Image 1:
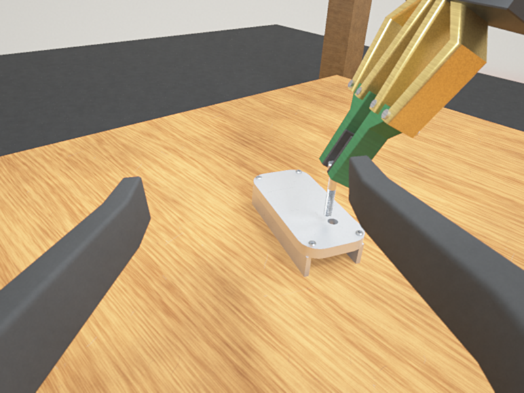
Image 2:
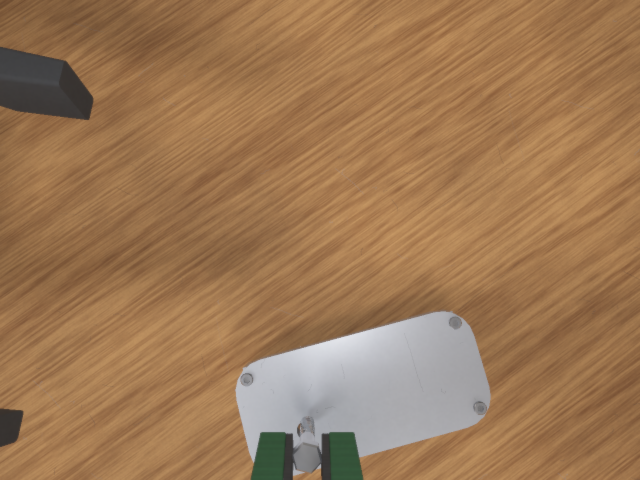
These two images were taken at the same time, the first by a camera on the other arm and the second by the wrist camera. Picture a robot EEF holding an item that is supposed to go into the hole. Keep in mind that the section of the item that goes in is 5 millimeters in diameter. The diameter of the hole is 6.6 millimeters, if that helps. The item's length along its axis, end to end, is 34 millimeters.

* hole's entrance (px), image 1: [332, 221]
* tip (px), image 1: [327, 215]
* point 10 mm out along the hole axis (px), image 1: [335, 207]
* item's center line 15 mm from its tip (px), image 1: [331, 193]
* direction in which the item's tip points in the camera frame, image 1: [-0.06, 0.87, 0.49]
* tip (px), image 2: [307, 422]
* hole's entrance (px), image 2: [306, 430]
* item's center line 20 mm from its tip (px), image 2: [307, 441]
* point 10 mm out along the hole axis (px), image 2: [304, 439]
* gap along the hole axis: 4.3 mm
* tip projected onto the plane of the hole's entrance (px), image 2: [307, 419]
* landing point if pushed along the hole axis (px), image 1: [326, 221]
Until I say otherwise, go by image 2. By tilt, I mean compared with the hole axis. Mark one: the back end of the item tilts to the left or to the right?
right
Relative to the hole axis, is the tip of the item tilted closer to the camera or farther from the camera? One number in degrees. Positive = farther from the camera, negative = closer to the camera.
-0.7
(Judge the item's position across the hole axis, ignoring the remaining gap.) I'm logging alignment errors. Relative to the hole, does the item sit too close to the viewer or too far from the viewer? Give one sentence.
It sits too close to the viewer.
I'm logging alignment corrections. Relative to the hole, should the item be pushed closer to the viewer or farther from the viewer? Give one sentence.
It should be pushed farther from the viewer.
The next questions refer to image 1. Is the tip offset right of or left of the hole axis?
left
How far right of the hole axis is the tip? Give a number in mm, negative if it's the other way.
-3.8
